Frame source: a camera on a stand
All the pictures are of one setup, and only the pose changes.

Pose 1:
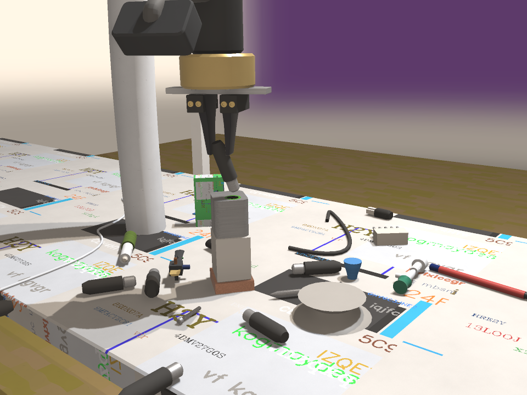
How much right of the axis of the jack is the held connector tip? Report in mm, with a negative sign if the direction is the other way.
3

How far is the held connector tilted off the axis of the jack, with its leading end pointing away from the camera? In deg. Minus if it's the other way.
8
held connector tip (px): (235, 190)
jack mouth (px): (232, 197)
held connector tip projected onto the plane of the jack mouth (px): (235, 196)
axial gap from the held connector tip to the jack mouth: 7 mm

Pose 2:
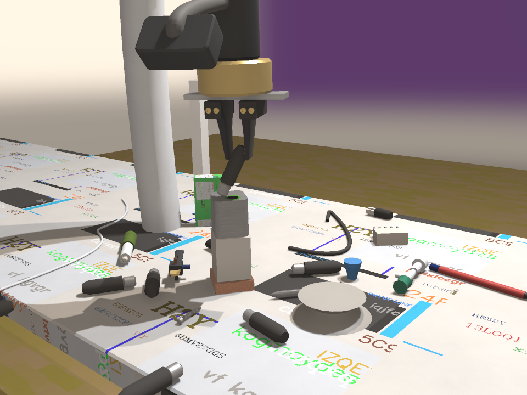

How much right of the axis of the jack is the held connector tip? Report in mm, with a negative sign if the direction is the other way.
-12
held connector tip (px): (221, 194)
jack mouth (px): (232, 197)
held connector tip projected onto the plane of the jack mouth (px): (221, 197)
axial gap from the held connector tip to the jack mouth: 3 mm

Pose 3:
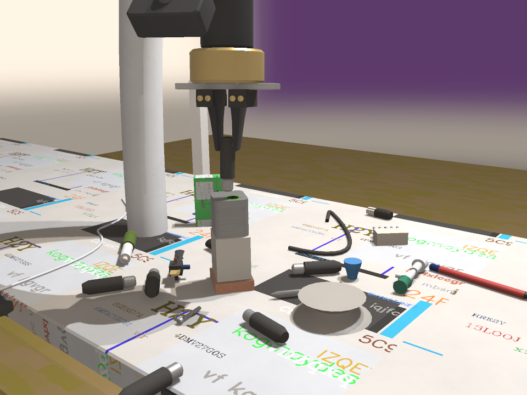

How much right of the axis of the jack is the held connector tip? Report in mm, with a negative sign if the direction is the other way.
-5

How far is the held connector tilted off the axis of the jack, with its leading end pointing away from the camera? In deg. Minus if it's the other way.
0
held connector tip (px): (227, 190)
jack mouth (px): (232, 197)
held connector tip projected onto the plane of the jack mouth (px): (227, 198)
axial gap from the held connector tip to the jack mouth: 8 mm

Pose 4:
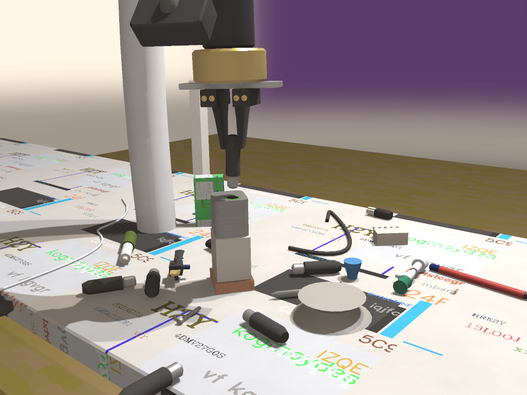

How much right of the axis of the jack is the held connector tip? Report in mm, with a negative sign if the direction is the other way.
1

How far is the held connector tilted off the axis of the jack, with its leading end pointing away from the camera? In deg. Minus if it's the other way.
3
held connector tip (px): (232, 187)
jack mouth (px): (232, 197)
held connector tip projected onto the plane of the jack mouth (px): (233, 195)
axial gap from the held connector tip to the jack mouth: 9 mm

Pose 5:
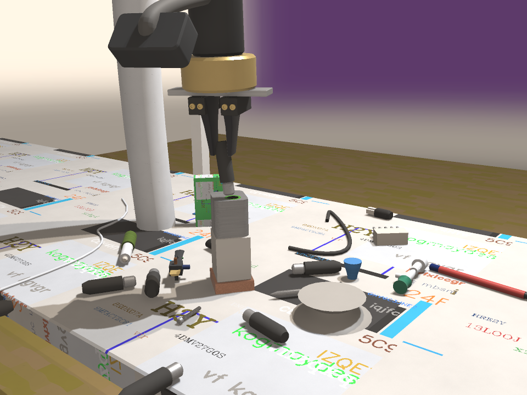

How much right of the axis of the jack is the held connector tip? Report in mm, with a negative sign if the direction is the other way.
-3

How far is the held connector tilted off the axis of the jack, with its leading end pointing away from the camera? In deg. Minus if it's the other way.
-6
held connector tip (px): (229, 194)
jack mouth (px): (232, 197)
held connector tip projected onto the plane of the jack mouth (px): (229, 198)
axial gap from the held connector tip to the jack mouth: 4 mm

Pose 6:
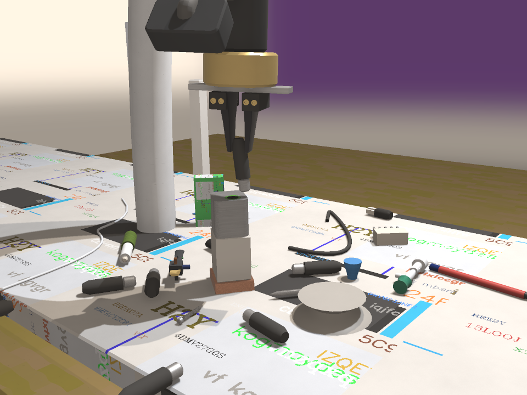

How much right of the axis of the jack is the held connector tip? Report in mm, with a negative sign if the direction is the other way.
13

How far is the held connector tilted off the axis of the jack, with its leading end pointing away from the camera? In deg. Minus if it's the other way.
-1
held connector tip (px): (245, 191)
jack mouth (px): (232, 197)
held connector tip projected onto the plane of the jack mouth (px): (245, 196)
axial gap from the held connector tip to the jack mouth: 6 mm

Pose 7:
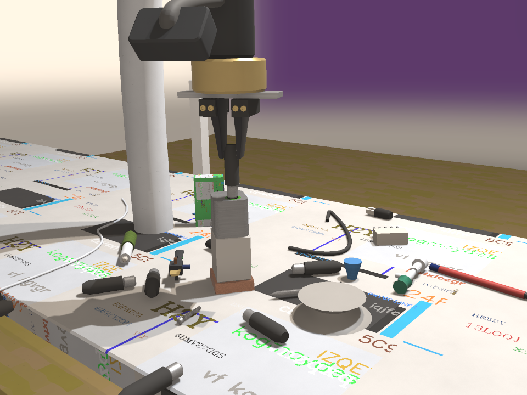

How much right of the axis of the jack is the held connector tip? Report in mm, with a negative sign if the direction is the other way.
0

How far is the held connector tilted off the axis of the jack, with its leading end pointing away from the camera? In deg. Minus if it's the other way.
0
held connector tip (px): (232, 197)
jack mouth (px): (232, 197)
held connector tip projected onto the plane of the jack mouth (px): (232, 197)
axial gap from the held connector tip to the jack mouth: 0 mm

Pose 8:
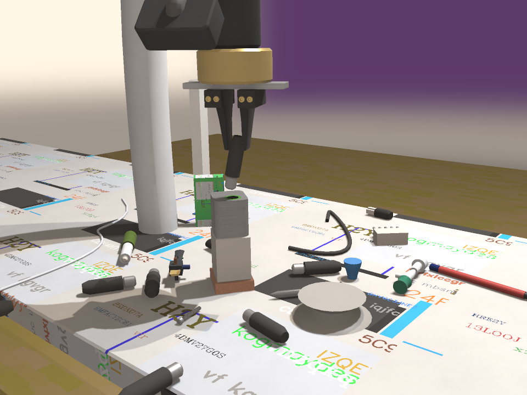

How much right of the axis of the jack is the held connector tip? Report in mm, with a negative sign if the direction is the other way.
-2

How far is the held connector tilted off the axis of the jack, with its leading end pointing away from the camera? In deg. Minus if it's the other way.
3
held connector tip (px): (230, 188)
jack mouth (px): (232, 197)
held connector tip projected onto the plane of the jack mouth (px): (230, 197)
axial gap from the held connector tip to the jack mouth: 10 mm
